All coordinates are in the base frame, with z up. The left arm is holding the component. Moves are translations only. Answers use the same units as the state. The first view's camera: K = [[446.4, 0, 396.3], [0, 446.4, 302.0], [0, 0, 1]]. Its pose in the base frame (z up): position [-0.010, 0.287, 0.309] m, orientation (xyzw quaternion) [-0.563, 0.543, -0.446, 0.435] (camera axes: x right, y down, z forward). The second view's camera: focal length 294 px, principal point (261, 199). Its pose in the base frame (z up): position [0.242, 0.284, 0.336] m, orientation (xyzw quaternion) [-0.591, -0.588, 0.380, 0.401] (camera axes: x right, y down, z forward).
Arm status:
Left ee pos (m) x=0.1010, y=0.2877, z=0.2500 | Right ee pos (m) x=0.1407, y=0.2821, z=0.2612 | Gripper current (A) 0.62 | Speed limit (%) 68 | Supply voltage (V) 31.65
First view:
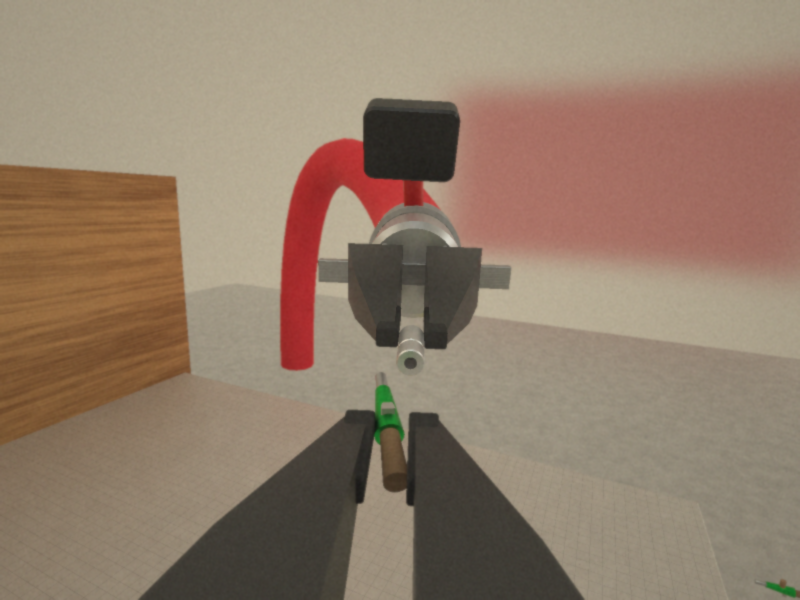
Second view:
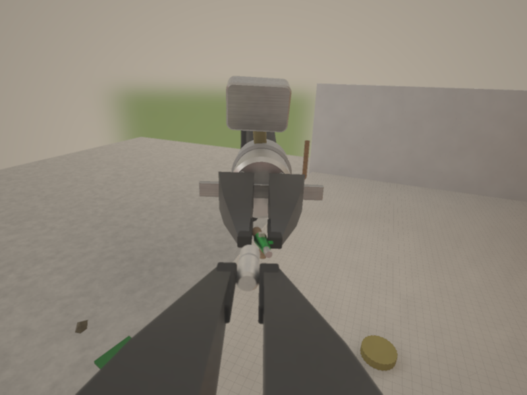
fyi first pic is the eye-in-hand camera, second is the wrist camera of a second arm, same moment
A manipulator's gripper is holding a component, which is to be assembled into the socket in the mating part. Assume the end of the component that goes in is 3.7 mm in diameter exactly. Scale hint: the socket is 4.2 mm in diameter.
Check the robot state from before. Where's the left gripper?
x=0.1010, y=0.2877, z=0.2500

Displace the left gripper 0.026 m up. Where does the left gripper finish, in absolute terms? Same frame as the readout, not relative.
x=0.1010, y=0.2877, z=0.2760
